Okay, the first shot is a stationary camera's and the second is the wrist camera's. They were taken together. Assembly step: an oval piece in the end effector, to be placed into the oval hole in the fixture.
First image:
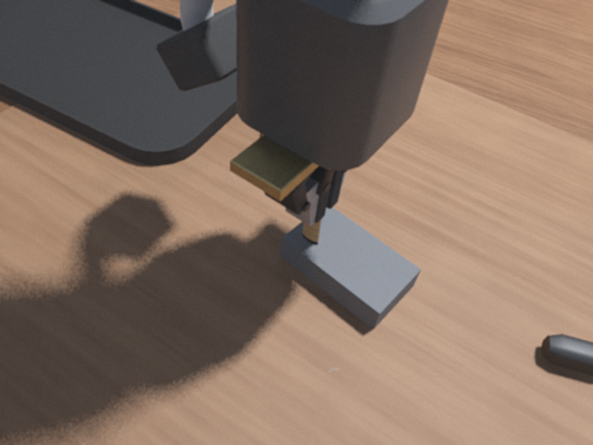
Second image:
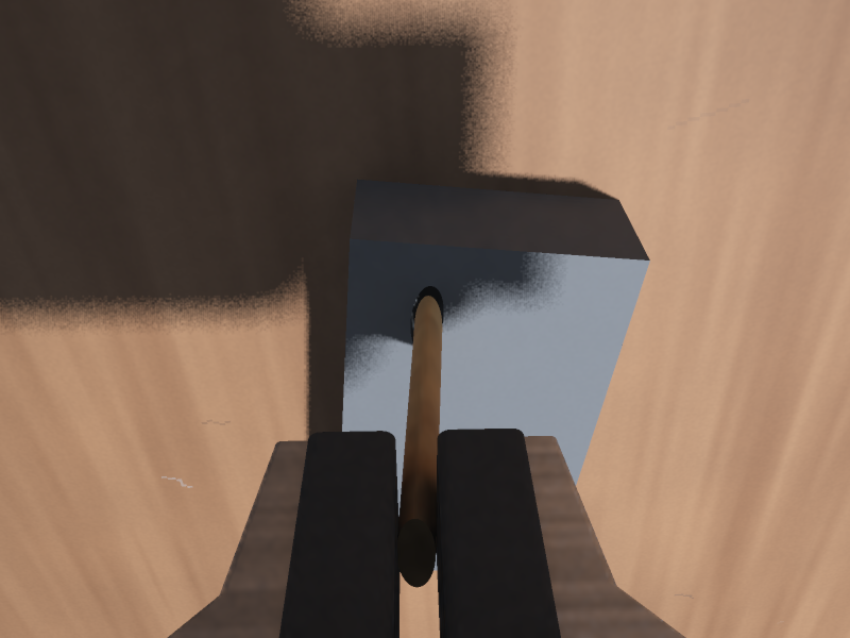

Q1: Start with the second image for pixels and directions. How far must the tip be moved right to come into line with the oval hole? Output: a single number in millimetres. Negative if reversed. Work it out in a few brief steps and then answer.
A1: Tip at (428, 328), oval hole at (427, 320)
Gap along the axis ≈ 1.8 mm
Pushed straight in, it lands at (428, 319)
Its miss has a component of 1.1 px right
Scale that way ≈ 7.76 px/mm
Offset = 1.1 / 7.76 = 0.1 mm
Answer: -0.1
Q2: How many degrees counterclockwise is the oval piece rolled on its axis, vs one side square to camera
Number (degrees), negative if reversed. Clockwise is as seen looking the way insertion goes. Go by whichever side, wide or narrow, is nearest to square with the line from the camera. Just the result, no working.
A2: +3
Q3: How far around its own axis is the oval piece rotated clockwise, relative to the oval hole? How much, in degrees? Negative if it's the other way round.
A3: -6
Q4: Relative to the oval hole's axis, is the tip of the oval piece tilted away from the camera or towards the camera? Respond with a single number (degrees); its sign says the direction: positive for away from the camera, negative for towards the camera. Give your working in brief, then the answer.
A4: If it were straight, the oval piece would be seen about 37° from end-on
It's seen about 37° from end-on
Its back end leans 37 - 37 = 0°
Answer: 0
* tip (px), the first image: (310, 236)
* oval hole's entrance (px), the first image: (310, 238)
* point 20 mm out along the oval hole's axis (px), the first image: (314, 214)
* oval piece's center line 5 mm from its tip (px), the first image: (311, 231)
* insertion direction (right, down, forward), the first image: [-0.08, 0.64, 0.76]
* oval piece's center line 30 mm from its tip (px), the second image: (417, 522)
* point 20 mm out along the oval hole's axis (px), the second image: (431, 432)
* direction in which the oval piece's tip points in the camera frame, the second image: [0.04, -0.59, 0.81]
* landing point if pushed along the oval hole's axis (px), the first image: (310, 238)
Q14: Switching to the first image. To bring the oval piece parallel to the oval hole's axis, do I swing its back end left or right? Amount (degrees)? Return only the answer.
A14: right, 2°
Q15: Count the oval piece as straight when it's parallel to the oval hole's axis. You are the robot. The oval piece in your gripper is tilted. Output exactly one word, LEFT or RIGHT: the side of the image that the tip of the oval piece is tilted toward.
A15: RIGHT
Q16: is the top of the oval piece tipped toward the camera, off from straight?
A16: yes
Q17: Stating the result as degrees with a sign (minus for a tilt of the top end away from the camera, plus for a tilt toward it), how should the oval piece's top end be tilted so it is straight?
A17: -3°
